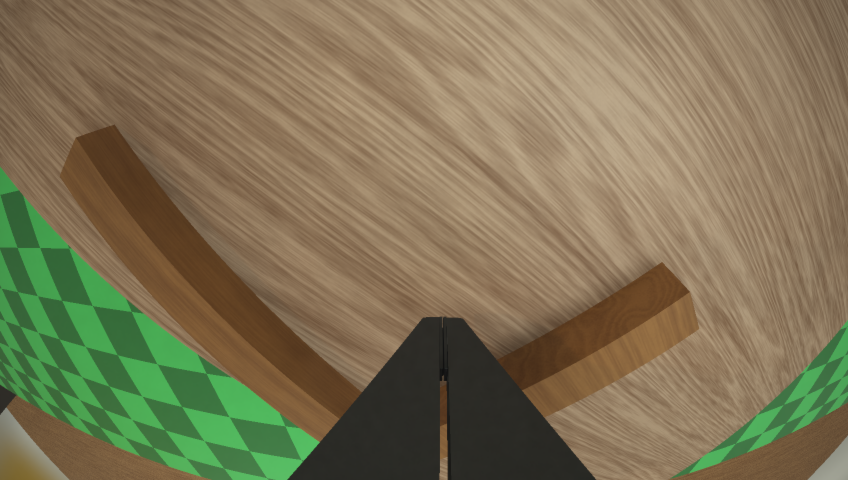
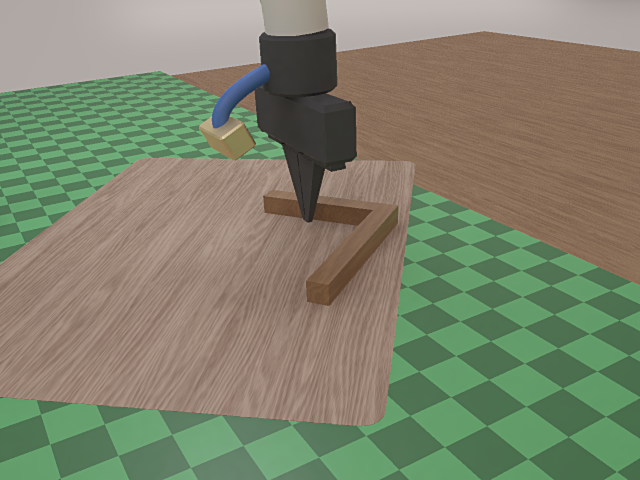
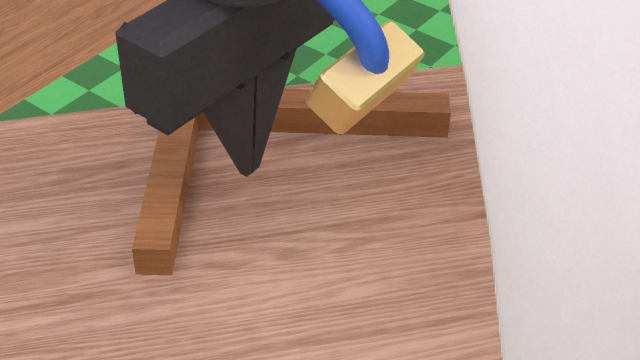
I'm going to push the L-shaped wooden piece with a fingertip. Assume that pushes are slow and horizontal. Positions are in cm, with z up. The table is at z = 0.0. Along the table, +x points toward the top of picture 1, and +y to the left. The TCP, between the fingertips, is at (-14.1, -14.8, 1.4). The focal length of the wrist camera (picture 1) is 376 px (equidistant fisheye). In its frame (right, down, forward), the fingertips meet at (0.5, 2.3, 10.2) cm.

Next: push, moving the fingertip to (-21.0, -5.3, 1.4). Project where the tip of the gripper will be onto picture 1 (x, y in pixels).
(220, 428)

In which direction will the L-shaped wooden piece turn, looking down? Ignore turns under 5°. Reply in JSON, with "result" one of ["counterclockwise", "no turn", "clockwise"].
{"result": "no turn"}
